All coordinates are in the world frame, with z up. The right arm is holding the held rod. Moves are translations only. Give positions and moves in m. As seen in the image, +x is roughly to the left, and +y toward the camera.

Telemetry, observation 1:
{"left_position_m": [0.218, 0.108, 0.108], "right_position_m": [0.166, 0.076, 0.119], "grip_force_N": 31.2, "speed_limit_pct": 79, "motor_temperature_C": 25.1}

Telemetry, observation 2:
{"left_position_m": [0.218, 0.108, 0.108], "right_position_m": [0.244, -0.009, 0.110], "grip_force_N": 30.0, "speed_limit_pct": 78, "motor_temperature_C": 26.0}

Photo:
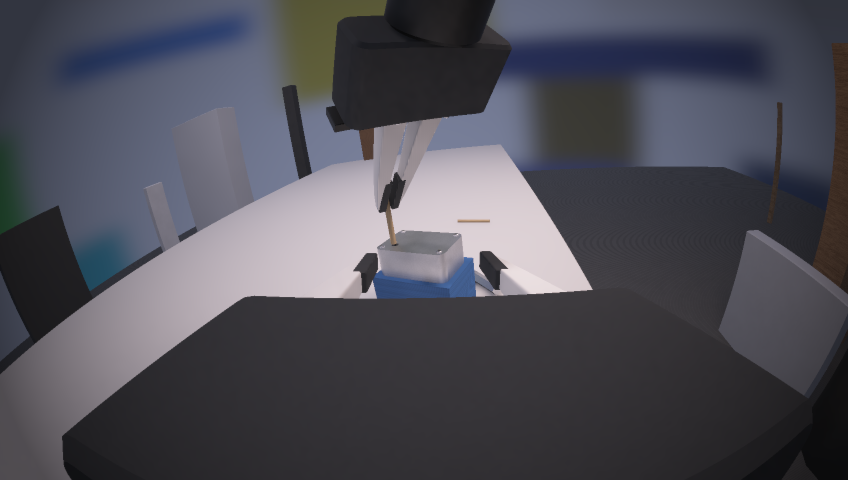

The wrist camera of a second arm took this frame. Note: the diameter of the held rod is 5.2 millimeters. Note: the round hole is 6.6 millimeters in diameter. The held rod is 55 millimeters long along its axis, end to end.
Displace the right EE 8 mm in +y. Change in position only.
[0.000, 0.008, 0.000]
